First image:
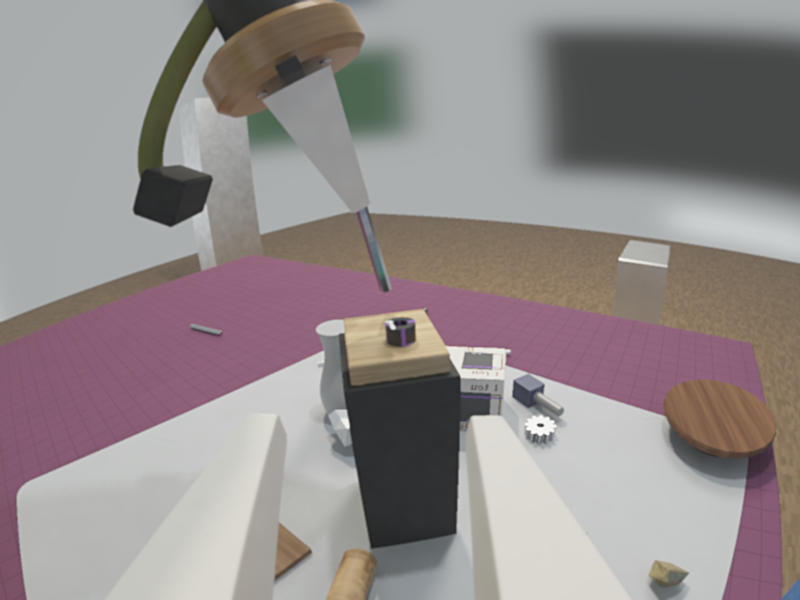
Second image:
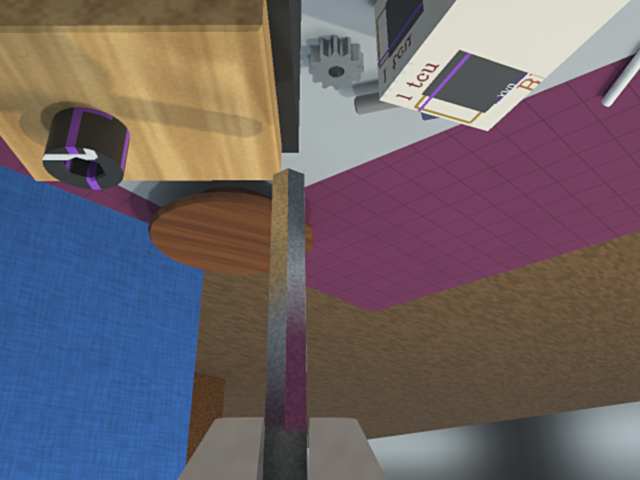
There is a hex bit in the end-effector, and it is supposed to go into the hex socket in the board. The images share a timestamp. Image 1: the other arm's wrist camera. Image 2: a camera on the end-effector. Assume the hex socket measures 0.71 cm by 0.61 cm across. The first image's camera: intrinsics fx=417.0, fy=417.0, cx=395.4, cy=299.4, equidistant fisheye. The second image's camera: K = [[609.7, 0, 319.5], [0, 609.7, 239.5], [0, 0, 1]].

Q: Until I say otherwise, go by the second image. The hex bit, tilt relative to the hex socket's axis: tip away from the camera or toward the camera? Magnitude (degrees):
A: Away, 11°
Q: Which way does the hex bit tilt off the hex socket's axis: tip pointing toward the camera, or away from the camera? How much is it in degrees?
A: Away, 11°
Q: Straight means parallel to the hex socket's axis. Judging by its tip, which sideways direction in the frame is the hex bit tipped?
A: Right
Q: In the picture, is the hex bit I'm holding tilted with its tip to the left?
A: No
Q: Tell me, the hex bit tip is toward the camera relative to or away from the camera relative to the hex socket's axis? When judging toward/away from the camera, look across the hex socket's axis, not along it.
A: Toward
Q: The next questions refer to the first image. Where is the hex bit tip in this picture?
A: (386, 291)
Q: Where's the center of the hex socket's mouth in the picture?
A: (400, 322)
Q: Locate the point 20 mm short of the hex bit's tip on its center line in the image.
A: (375, 255)
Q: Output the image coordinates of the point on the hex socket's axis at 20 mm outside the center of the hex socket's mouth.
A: (397, 279)
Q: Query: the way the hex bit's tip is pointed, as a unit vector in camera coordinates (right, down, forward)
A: [0.27, 0.90, 0.34]
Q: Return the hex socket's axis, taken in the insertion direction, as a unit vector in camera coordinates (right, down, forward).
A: [0.07, 0.93, 0.35]
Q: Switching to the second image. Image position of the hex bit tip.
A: (289, 179)
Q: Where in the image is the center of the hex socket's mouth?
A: (83, 169)
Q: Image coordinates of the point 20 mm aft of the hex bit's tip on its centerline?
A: (288, 273)
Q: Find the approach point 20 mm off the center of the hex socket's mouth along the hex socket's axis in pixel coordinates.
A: (62, 272)
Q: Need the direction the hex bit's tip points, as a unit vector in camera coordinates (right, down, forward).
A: [-0.02, -0.78, 0.62]
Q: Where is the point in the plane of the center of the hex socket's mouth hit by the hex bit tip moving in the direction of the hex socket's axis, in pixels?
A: (289, 166)
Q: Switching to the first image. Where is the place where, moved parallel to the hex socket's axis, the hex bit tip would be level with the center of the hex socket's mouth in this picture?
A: (386, 295)
